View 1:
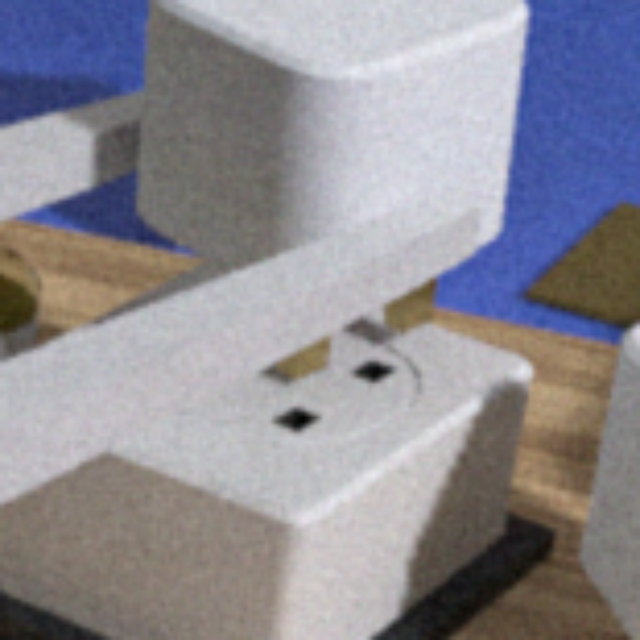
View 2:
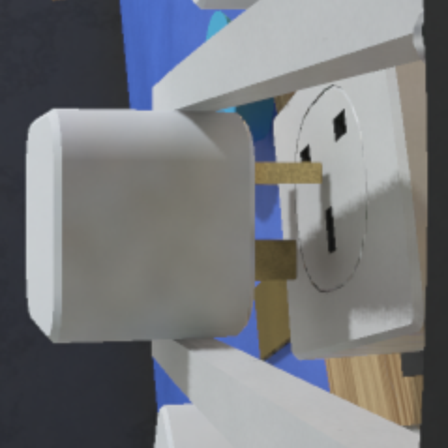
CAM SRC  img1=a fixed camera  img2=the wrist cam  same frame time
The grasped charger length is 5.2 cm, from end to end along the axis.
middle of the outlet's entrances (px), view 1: [277, 373]
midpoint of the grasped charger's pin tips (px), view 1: [308, 321]
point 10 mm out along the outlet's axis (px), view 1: [287, 309]
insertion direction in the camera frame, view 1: [-0.12, 0.91, 0.41]
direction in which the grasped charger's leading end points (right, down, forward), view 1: [-0.06, 0.87, 0.49]
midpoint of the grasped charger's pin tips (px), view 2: [294, 221]
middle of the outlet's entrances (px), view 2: [326, 191]
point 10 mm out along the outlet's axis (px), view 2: [276, 192]
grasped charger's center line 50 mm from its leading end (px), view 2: [46, 223]
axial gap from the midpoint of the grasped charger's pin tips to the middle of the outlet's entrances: 2.9 mm
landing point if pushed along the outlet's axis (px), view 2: [308, 221]
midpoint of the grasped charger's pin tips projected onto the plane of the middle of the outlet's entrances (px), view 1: [305, 339]
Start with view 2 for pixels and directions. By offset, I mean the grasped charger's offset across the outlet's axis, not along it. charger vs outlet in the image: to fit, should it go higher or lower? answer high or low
high
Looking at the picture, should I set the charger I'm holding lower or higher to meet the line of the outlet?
higher
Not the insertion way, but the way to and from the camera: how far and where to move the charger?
12.2 mm closer to the camera
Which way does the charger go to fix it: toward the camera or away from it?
Toward the camera, 12.2 mm.
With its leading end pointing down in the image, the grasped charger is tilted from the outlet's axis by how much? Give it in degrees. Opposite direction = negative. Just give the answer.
+1
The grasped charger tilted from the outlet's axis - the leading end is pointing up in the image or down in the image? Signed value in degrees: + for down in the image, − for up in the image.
+1
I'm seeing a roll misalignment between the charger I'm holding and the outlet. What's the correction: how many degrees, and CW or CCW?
14° CCW
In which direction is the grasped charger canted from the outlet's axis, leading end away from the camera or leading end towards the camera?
away
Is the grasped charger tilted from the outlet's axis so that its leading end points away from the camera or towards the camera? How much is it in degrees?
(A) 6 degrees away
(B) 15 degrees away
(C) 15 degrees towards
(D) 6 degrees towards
A
